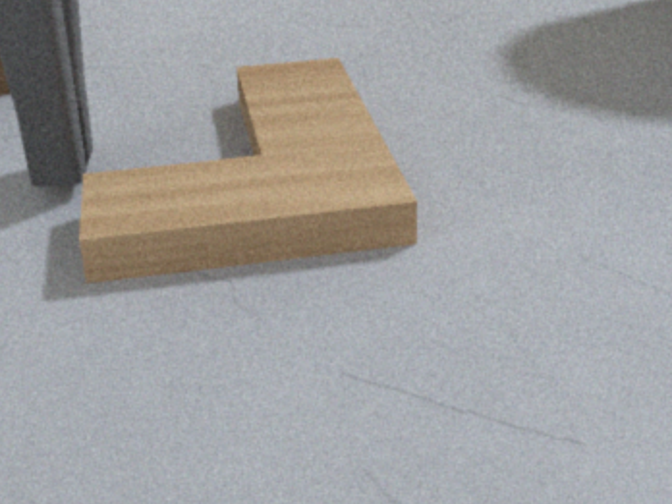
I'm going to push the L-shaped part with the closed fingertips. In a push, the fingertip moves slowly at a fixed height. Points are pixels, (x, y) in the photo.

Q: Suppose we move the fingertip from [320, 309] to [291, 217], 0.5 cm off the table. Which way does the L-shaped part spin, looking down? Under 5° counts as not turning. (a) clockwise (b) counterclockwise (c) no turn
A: c
